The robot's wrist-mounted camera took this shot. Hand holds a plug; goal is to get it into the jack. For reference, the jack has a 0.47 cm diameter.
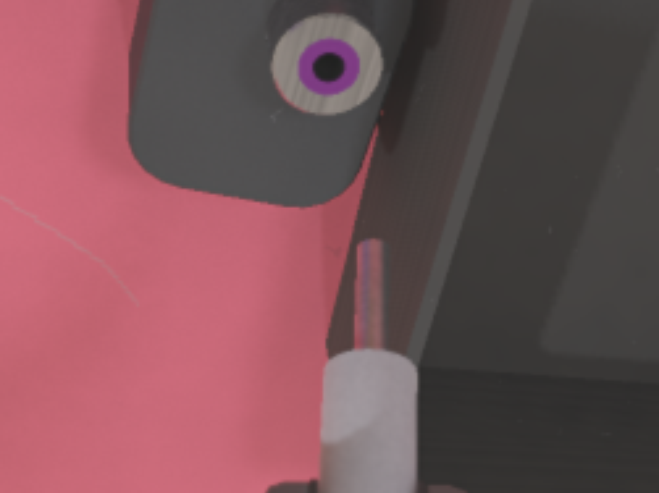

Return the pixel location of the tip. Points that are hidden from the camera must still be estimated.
[373, 244]

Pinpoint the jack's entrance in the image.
[328, 67]

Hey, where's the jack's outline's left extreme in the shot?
[312, 71]

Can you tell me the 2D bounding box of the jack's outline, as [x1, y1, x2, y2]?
[312, 52, 345, 82]

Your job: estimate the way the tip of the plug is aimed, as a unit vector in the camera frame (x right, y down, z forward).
[0.02, -0.86, 0.51]

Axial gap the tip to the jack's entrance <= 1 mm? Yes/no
no

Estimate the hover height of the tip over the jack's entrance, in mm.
36.0 mm

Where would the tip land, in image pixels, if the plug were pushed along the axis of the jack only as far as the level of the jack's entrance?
[339, 98]

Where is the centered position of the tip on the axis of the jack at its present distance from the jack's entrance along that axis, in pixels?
[362, 211]

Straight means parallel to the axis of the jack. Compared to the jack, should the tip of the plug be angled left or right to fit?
Left.

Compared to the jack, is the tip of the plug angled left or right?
Right.

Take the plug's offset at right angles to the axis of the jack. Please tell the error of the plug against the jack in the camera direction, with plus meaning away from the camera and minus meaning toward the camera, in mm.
+5.3 mm

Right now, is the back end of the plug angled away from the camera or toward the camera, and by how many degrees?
Away from the camera, 17.1 degrees

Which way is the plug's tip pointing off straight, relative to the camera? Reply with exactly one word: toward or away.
toward
